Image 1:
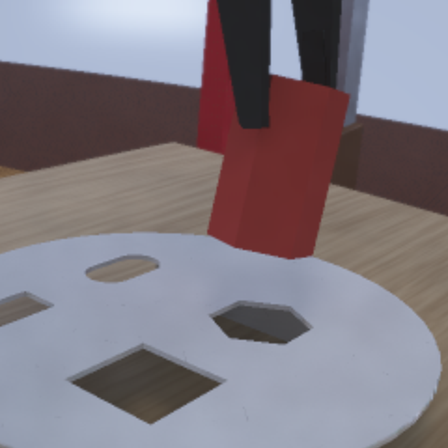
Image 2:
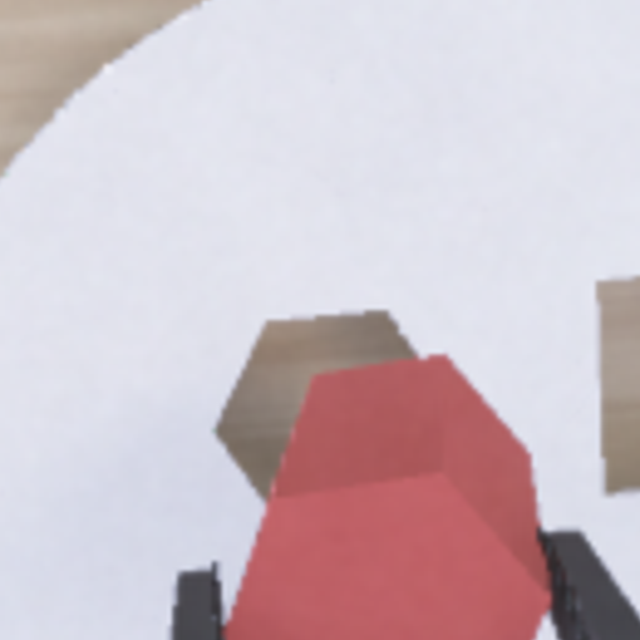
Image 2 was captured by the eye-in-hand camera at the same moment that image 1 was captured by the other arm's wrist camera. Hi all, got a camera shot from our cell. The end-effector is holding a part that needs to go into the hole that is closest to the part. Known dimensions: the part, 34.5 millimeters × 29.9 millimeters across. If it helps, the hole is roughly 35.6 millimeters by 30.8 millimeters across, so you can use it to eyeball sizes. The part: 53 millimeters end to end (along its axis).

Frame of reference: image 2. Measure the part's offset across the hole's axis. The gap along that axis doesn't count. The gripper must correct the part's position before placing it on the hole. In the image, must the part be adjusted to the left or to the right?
To the left
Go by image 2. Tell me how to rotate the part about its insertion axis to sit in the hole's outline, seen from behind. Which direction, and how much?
Clockwise, 7 degrees
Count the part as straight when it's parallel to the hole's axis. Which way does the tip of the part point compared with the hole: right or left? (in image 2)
Right
